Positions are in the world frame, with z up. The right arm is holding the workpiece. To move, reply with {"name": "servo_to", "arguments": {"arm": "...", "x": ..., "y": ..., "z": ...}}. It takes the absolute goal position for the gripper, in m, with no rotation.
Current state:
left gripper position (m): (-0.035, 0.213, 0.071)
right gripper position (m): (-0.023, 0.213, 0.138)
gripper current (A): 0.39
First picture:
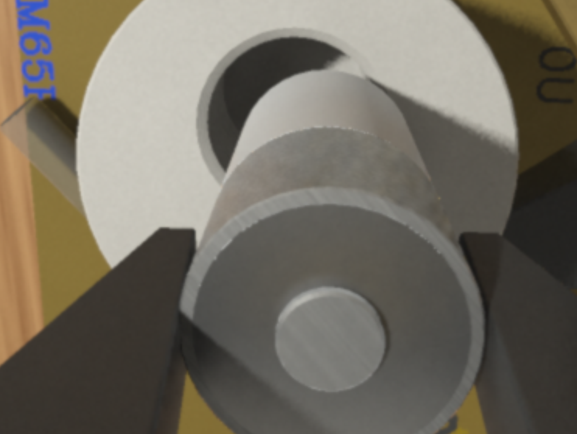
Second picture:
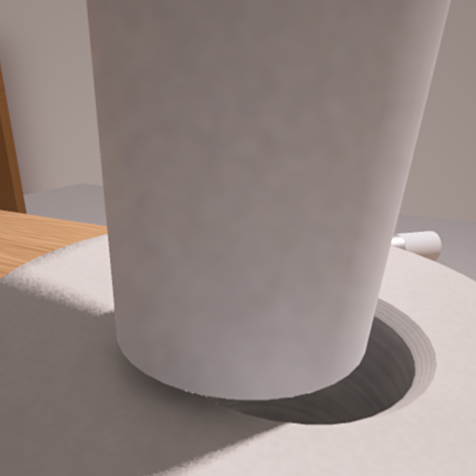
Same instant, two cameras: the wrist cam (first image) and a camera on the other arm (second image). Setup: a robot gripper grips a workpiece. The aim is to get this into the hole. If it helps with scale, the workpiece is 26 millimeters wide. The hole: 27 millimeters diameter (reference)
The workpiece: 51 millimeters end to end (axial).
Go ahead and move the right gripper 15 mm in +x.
{"name": "servo_to", "arguments": {"arm": "right", "x": -0.008, "y": 0.213, "z": 0.138}}
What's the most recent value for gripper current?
0.39 A
